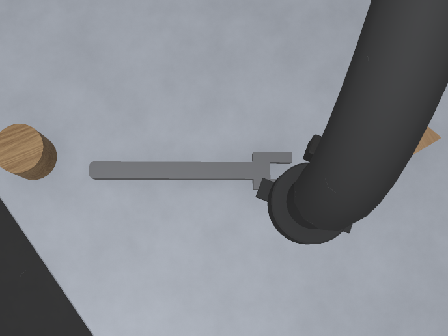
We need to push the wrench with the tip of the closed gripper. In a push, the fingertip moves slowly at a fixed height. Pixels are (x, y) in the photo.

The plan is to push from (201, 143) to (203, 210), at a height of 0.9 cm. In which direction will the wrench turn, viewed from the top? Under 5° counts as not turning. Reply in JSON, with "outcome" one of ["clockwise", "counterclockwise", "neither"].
{"outcome": "clockwise"}
